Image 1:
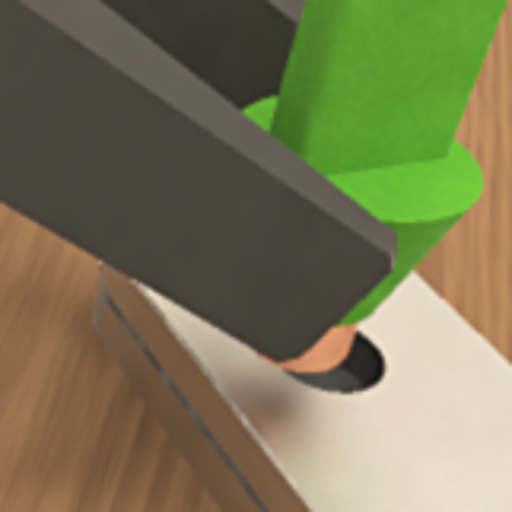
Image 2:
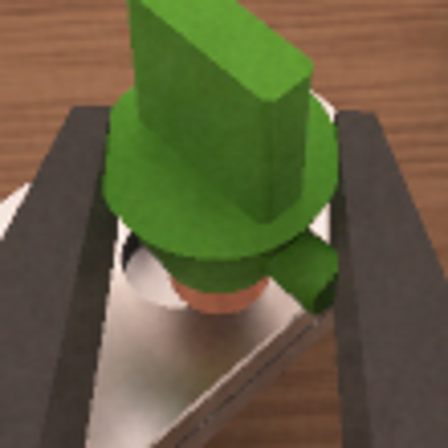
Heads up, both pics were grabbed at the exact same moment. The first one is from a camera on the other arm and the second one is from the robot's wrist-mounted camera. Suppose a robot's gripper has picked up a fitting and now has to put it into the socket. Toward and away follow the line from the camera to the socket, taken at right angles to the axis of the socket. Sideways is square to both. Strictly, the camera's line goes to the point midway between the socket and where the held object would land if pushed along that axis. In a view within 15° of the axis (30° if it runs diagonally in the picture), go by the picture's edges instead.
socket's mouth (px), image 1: (327, 354)
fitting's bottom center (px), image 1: (292, 339)
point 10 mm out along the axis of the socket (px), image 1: (352, 285)
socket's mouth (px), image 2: (177, 256)
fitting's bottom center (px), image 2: (219, 270)
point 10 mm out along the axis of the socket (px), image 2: (176, 212)
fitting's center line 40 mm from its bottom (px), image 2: (217, 47)
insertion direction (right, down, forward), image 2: [-0.05, 0.61, 0.79]
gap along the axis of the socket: 4.3 mm
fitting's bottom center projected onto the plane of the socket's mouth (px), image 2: (218, 288)
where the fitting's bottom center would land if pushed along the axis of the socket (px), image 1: (283, 368)

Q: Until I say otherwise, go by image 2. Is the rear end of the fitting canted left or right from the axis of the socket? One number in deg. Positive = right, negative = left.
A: -2

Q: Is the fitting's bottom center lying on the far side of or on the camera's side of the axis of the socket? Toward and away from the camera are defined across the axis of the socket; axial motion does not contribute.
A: camera's side

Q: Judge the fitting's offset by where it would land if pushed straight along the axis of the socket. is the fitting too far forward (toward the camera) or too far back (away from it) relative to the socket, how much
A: too far forward, 4.2 mm
